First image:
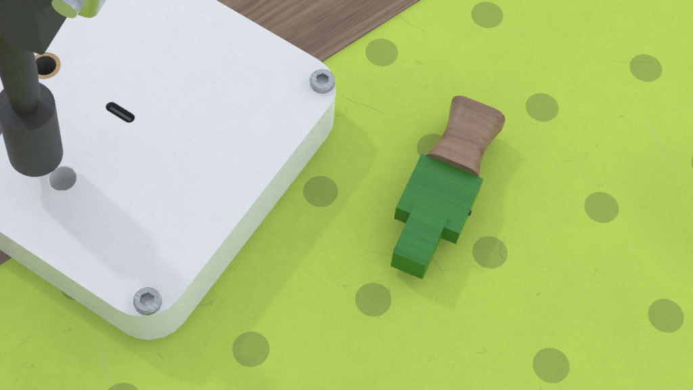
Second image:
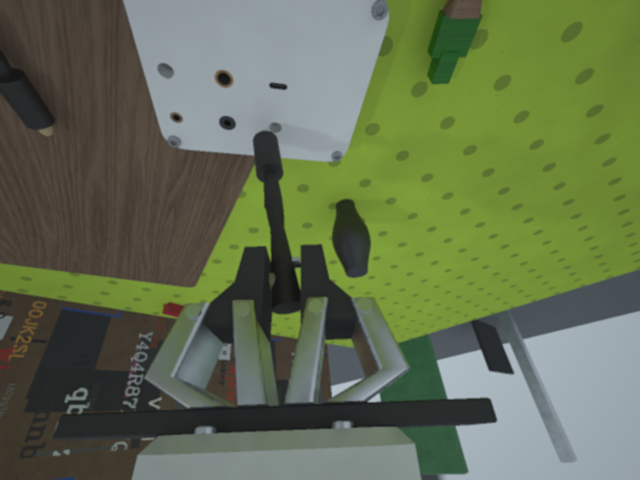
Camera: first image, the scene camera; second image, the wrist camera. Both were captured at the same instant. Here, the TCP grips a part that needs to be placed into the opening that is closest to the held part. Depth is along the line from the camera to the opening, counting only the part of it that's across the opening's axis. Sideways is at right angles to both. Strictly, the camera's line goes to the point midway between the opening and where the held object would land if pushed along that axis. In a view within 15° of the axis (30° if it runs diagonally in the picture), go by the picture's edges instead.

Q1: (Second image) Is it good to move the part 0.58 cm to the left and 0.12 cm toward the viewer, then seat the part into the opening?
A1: Not yet. That move goes the wrong way. Tilt the part's rear end 5.8 deg to the left, pivoting on its tip. Move the part 0.58 cm to the right and 0.12 cm toward the viewer. Then push it straight in.
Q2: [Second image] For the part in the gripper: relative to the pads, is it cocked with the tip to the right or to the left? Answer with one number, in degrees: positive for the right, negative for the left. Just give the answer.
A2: -8.9
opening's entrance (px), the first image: (62, 178)
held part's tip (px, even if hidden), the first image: (38, 165)
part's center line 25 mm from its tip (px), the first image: (28, 118)
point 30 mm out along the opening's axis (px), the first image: (40, 117)
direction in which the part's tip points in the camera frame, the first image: [-0.13, 0.41, 0.90]
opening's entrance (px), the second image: (275, 128)
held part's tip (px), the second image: (264, 132)
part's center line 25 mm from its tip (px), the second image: (268, 164)
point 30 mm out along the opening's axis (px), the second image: (275, 166)
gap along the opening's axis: 0.30 cm
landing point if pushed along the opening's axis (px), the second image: (264, 129)
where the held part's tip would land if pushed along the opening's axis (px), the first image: (40, 170)
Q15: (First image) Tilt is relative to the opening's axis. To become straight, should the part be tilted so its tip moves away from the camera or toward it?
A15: It should be tilted so its tip moves toward the camera.
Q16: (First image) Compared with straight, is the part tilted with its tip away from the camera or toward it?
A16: It's tilted with its tip away from the camera.
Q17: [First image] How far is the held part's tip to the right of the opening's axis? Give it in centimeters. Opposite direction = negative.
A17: -0.44
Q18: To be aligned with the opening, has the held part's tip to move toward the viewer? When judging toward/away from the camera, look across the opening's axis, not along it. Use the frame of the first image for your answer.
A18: yes
